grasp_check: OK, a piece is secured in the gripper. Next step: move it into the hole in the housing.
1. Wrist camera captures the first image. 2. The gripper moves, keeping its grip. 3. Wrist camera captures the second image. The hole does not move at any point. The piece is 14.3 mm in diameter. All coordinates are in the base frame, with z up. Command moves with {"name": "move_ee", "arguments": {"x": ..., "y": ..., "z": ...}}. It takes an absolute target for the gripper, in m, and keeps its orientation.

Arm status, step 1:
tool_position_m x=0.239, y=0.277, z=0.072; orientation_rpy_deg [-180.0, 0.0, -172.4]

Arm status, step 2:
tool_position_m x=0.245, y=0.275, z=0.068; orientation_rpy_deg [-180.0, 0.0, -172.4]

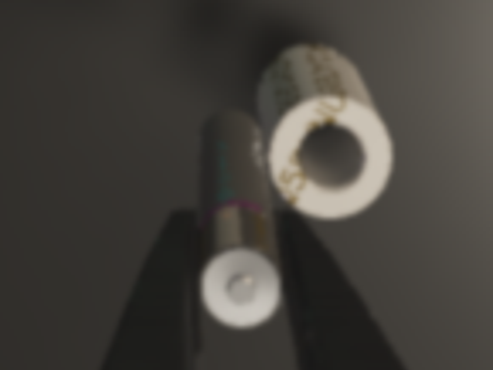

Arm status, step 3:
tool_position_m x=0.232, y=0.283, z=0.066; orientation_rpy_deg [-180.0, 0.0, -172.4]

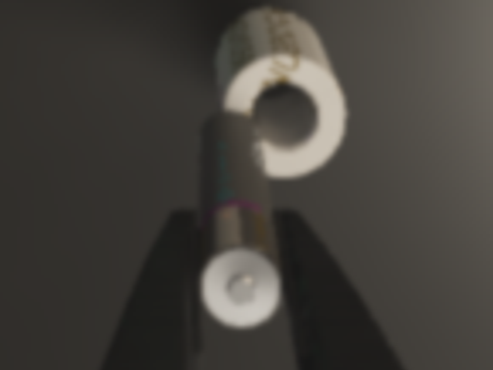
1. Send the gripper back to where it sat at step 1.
{"name": "move_ee", "arguments": {"x": 0.239, "y": 0.277, "z": 0.072}}
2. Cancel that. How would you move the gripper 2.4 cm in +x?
{"name": "move_ee", "arguments": {"x": 0.256, "y": 0.283, "z": 0.066}}
